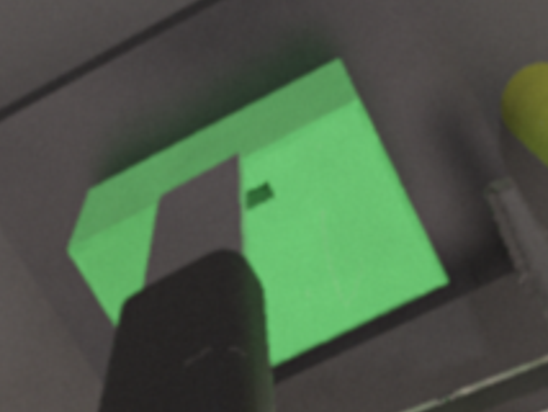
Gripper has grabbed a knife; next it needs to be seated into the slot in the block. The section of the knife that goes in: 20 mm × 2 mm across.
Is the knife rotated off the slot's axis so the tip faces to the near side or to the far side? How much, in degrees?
0 degrees
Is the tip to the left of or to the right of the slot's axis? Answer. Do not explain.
Left
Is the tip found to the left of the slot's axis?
Yes
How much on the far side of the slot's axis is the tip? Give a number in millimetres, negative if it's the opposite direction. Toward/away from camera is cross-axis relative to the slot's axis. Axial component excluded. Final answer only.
-11.5
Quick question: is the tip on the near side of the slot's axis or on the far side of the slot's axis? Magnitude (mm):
11.5 mm to the near side
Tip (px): (200, 175)
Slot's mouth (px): (228, 210)
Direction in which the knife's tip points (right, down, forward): [-0.01, -0.40, 0.92]
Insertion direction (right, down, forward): [-0.01, -0.40, 0.92]
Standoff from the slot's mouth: 11.0 mm
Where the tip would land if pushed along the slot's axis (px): (201, 161)
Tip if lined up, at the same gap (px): (228, 226)
